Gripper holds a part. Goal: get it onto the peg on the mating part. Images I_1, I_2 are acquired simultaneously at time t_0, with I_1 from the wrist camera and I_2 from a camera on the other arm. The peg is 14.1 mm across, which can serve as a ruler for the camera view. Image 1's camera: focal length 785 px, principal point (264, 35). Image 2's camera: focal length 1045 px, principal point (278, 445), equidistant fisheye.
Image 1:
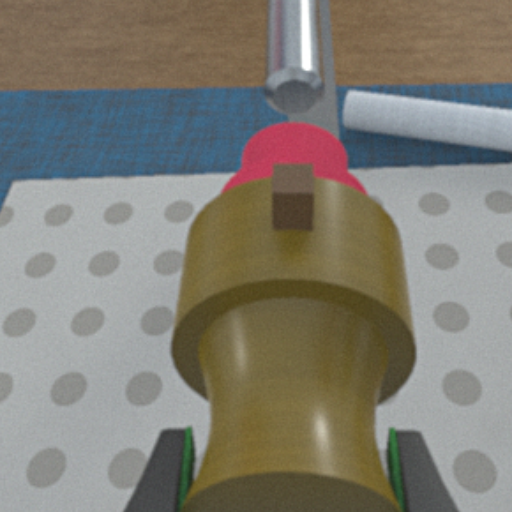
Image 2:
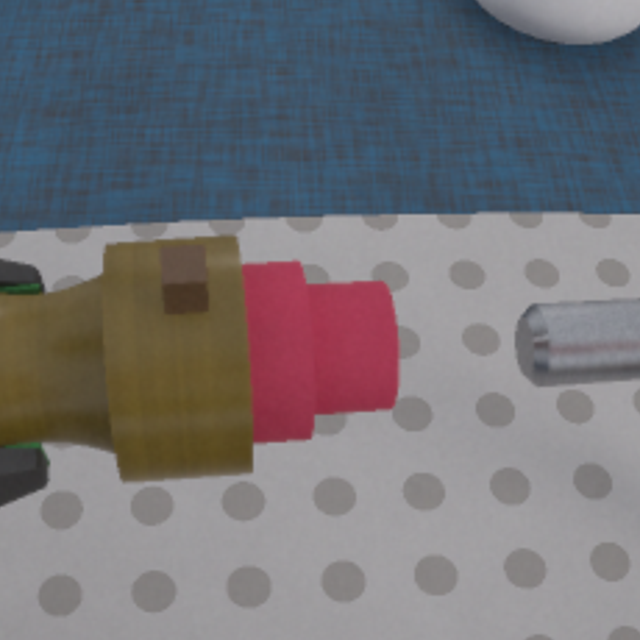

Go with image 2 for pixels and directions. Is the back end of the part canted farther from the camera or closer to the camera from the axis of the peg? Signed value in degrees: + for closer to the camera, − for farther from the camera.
-0.5
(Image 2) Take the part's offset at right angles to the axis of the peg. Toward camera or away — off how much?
2.7 mm toward the camera.
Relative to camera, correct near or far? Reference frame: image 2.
Far
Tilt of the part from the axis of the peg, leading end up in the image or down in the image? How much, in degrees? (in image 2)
0.7° down
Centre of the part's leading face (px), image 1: (294, 160)
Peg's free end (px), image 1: (294, 97)
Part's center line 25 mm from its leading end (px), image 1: (293, 261)
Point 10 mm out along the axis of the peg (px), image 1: (295, 126)
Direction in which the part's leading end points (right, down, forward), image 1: [0.04, -0.57, 0.82]
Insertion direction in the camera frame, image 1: [0.02, -0.57, 0.82]
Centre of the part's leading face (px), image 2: (386, 345)
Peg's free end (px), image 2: (524, 346)
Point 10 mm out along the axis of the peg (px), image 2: (467, 350)
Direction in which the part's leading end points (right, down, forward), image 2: [0.99, -0.07, 0.07]
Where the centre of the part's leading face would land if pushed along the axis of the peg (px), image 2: (528, 335)
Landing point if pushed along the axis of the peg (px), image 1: (293, 85)
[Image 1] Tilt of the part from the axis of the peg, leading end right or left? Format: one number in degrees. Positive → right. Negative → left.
+0.9
